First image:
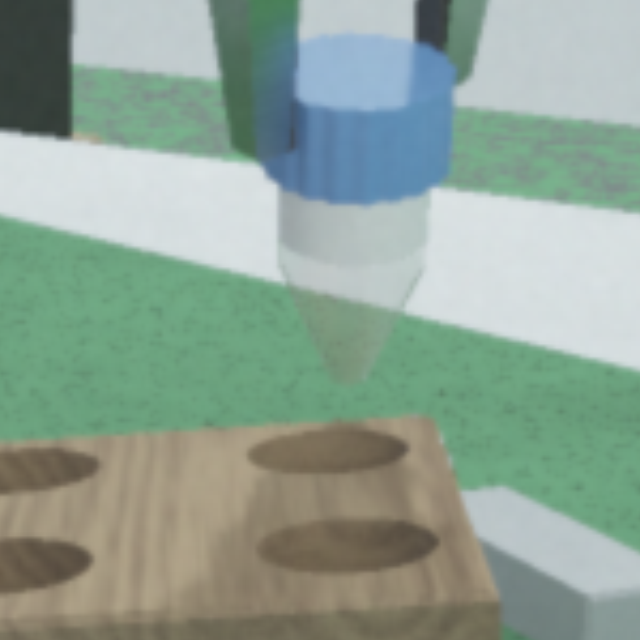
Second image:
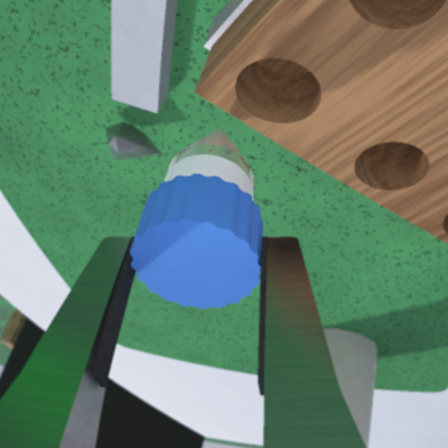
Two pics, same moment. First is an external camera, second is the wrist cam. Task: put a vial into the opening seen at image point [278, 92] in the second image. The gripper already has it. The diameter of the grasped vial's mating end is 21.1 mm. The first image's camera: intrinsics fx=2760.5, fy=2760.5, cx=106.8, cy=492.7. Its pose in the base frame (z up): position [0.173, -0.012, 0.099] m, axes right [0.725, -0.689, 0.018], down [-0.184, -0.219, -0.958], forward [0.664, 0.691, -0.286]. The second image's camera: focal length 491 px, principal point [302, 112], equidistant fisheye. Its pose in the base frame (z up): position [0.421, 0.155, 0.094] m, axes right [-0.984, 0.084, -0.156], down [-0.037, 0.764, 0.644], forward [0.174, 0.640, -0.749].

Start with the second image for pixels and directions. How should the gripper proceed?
Tilt the vial's rear end 4° left and 15° farther from the camera, pivoting on its tip. Shift the vial 12.6 mm right and 16.7 mm closer to the camera. Then guide it straight in.
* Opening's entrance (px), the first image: [327, 451]
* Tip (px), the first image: [347, 376]
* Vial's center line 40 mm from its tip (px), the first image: [356, 122]
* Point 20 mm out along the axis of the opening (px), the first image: [320, 310]
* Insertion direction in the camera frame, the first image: [0.07, 0.96, 0.28]
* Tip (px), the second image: [218, 137]
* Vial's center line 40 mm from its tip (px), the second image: [199, 241]
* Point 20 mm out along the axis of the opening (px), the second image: [267, 150]
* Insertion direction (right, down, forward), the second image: [0.09, -0.69, 0.72]
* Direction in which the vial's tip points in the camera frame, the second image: [-0.04, -0.50, 0.87]
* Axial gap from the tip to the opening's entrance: 5.2 mm
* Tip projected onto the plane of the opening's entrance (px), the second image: [222, 124]
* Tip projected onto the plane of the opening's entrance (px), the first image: [348, 411]
